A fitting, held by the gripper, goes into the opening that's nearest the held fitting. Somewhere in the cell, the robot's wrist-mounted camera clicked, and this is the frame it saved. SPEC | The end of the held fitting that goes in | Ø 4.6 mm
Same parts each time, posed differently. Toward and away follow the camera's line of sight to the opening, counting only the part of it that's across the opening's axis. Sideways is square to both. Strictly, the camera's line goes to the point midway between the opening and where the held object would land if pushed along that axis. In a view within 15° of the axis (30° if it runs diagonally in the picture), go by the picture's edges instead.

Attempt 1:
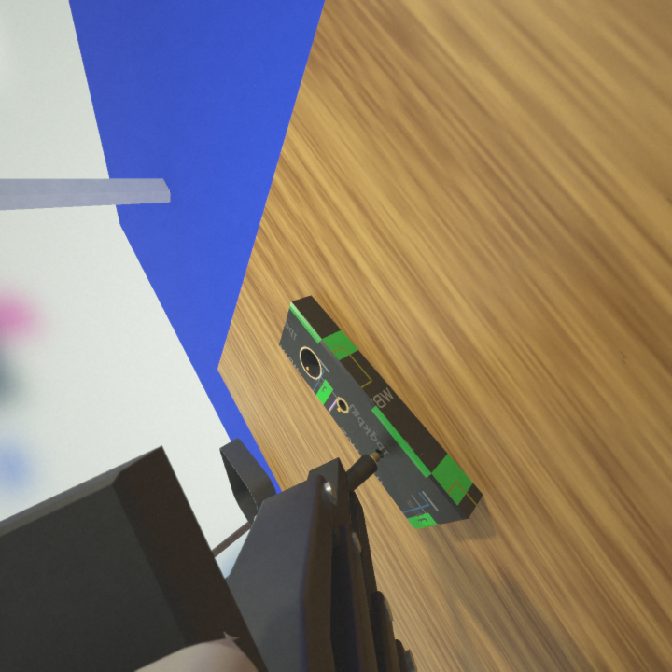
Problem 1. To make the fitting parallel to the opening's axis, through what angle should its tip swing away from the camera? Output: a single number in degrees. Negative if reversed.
0
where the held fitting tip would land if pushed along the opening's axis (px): (379, 453)
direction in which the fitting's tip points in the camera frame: [0.73, -0.34, 0.60]

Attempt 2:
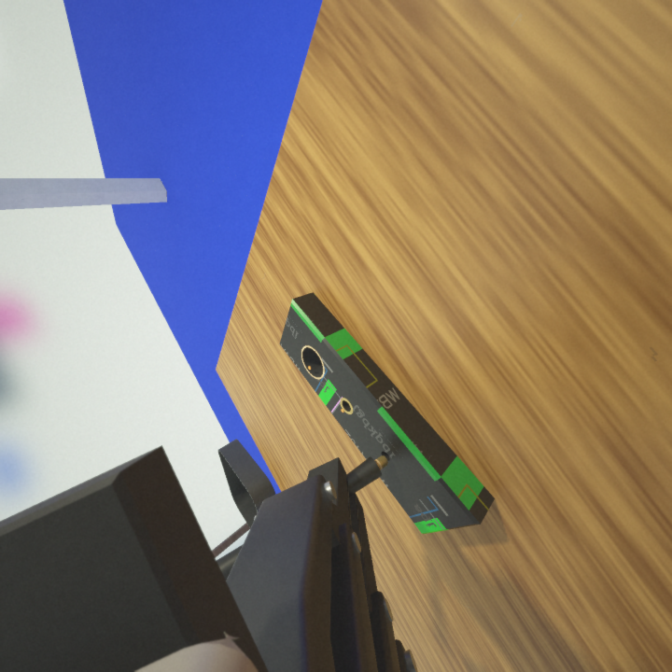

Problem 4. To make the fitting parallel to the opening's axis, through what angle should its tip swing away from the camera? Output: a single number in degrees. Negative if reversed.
16
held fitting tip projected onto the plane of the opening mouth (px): (388, 456)
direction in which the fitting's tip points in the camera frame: [0.85, -0.41, 0.33]

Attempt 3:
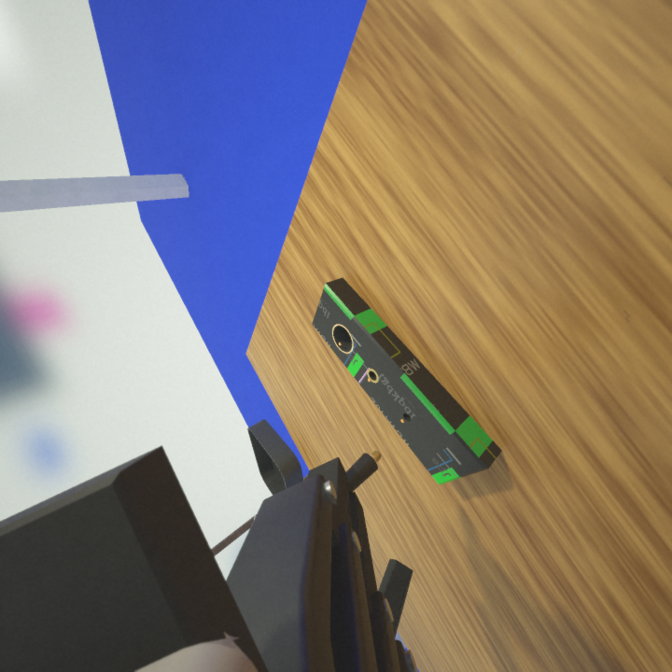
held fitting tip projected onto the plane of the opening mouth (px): (414, 422)
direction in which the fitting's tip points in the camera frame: [0.74, -0.40, 0.55]

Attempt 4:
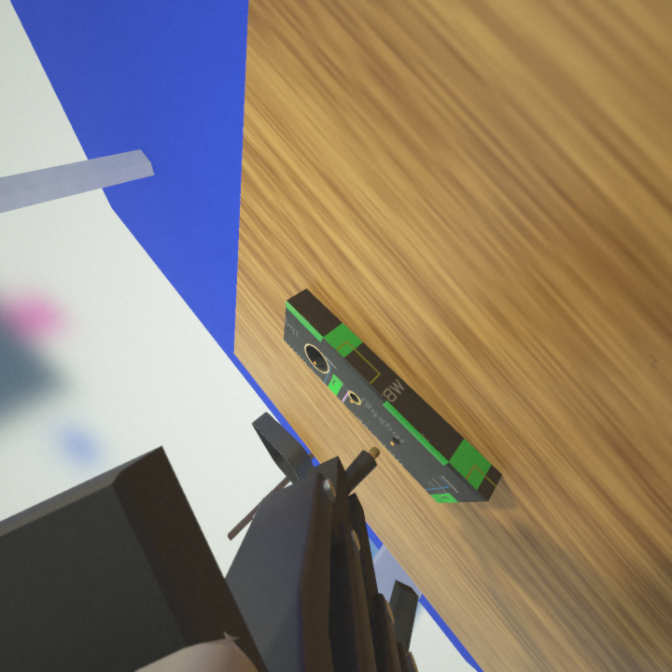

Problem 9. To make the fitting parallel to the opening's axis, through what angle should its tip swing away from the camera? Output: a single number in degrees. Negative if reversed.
-2
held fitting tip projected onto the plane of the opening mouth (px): (391, 433)
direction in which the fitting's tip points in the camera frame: [0.71, -0.50, 0.49]

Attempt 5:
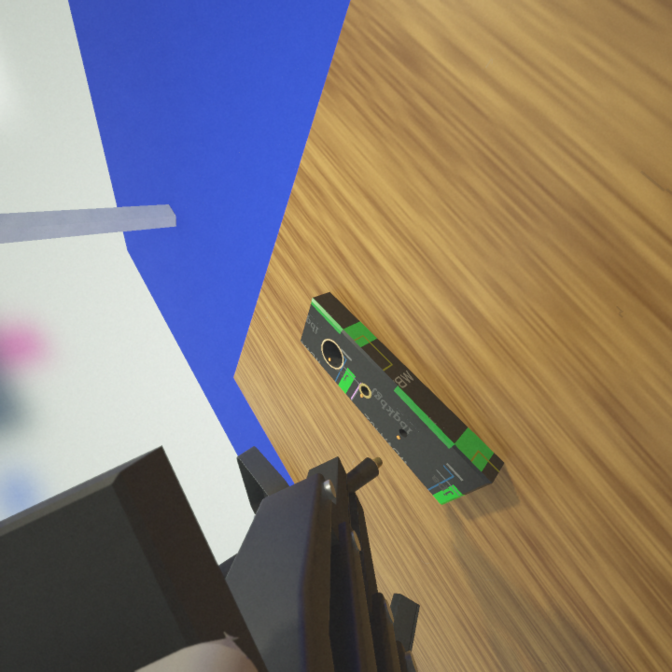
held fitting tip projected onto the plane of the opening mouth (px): (403, 438)
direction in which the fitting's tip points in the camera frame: [0.77, -0.25, 0.59]

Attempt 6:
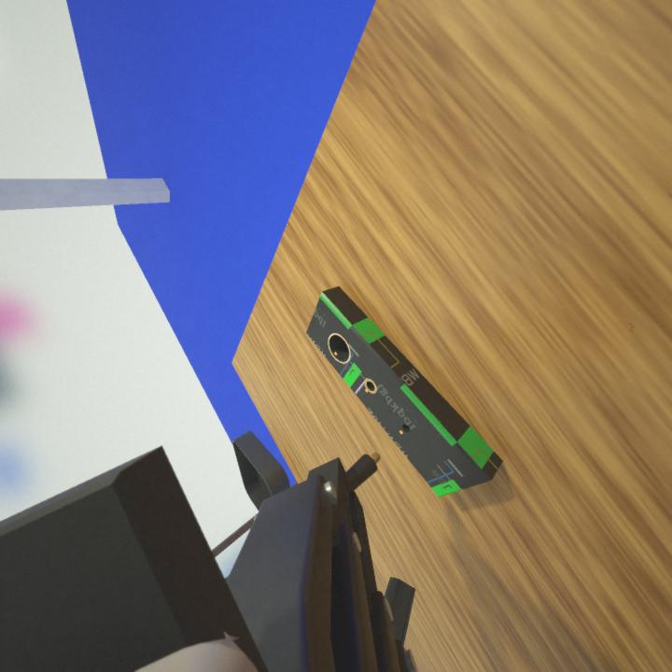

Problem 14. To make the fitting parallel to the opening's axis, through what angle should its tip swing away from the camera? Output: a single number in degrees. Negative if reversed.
0
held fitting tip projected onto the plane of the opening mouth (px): (406, 428)
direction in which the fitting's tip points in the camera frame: [0.73, -0.34, 0.60]

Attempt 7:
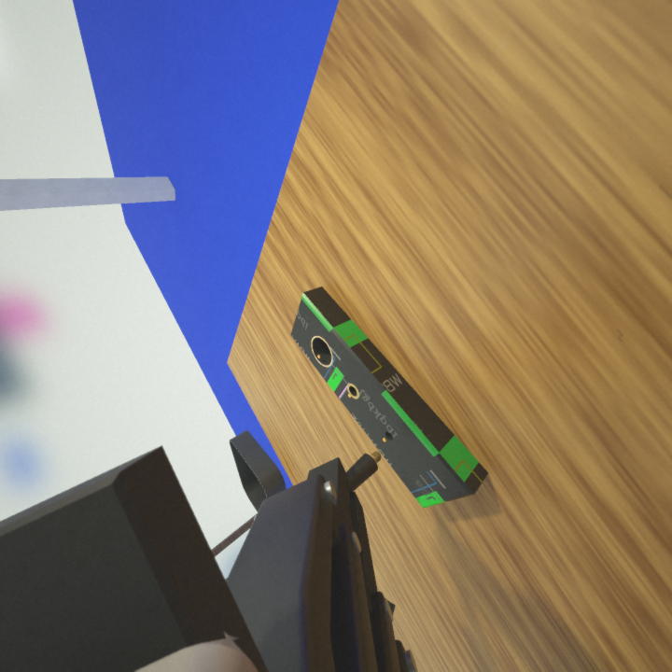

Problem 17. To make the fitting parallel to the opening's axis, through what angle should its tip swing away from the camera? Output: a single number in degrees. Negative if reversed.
2
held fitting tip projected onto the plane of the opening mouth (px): (394, 440)
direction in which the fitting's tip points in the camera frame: [0.74, -0.38, 0.55]

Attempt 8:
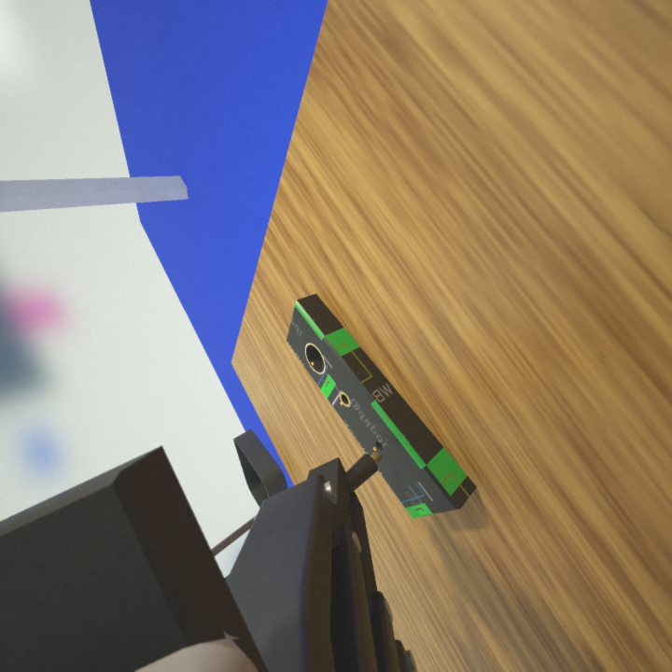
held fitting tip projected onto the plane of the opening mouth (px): (387, 447)
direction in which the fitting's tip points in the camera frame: [0.75, -0.37, 0.55]
